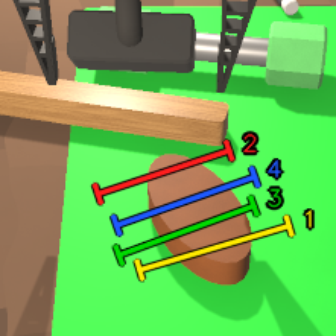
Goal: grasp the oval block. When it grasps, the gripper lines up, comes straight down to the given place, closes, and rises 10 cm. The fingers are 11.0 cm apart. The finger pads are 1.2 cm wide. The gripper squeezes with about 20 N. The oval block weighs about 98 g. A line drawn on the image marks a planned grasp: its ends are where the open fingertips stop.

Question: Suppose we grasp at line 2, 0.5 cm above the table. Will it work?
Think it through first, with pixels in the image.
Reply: Open fingertips: (97, 193) and (229, 150)
Way in: clear.
The fingers overlap it by 1.6 cm from their tips.
They only catch its edge, so the first finger pushes it aside.
Answer: No
